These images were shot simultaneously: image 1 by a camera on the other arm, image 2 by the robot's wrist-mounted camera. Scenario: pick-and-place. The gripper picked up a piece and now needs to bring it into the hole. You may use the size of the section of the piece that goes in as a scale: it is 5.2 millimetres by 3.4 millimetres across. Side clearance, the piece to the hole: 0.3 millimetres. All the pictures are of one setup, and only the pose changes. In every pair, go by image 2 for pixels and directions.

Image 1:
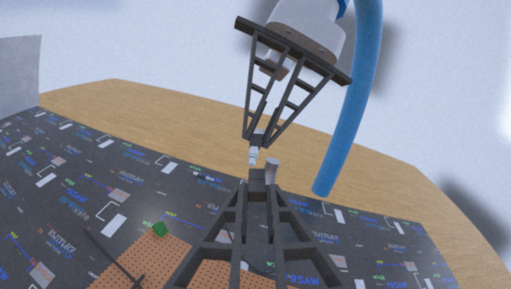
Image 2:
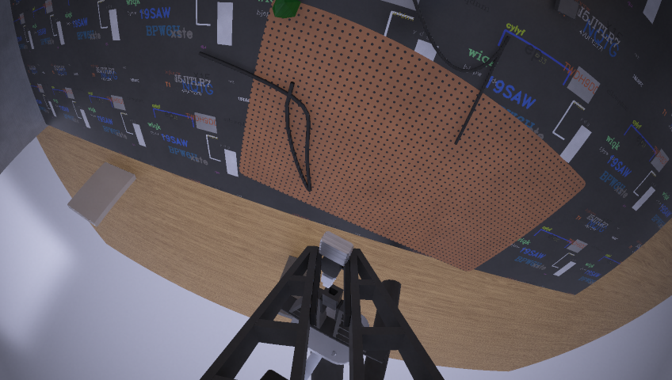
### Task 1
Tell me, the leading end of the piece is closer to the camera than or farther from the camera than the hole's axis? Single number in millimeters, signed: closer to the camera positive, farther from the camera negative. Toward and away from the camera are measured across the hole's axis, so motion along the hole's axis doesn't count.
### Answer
-0.6

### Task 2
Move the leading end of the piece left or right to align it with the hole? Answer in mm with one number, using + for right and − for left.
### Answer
3.9

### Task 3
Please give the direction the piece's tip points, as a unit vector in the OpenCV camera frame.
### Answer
[-0.10, 0.57, 0.82]

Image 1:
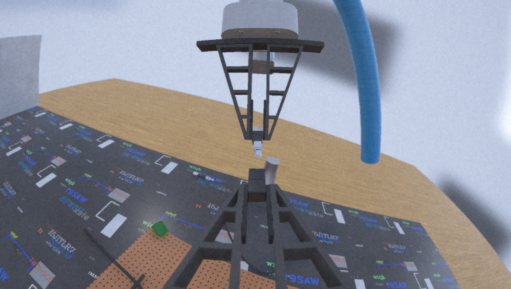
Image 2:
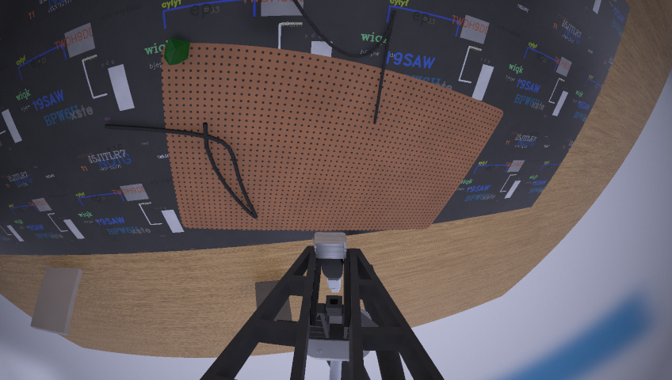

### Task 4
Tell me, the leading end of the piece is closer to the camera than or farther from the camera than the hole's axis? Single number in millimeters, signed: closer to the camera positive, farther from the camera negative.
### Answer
0.4

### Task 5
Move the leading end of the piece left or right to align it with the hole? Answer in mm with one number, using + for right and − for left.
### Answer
-1.4

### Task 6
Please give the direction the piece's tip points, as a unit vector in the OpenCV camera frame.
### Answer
[0.04, 0.64, 0.77]

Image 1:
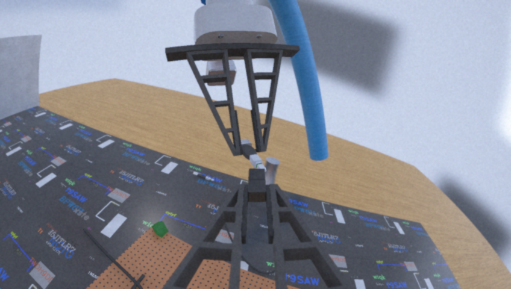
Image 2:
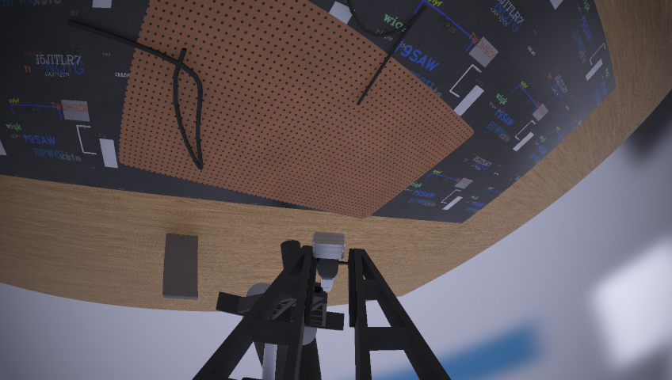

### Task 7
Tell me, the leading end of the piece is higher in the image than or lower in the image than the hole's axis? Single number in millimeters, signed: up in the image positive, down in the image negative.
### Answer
-0.4

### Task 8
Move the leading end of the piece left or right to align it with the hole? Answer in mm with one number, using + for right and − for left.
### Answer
-4.7

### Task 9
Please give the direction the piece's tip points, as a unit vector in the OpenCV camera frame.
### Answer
[-0.04, 0.63, 0.78]
